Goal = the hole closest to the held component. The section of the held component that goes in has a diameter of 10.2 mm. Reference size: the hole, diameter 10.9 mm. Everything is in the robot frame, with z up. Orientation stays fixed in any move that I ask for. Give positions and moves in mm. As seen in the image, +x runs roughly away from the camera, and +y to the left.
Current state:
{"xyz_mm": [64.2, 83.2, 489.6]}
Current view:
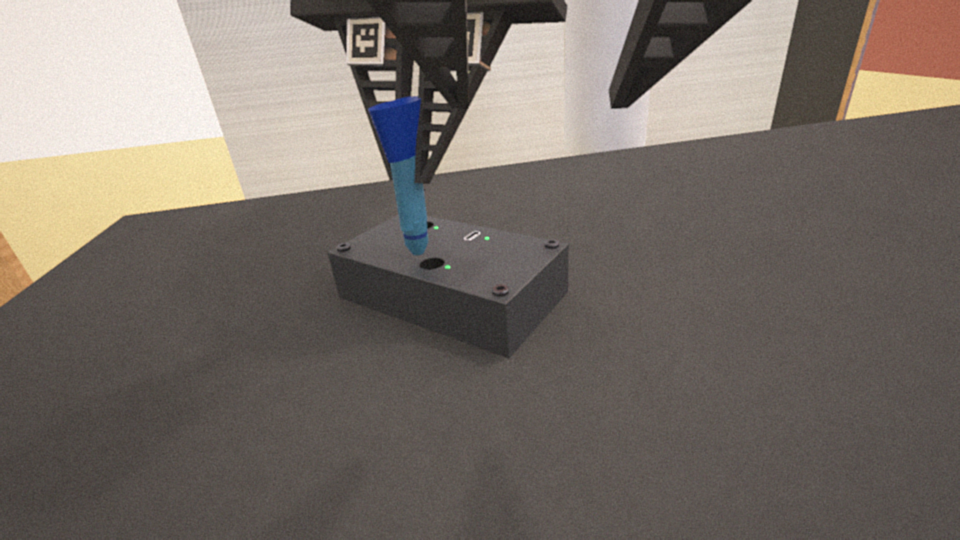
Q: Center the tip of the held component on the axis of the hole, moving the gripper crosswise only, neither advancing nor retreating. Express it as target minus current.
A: [-5.3, -6.0, 0.0]
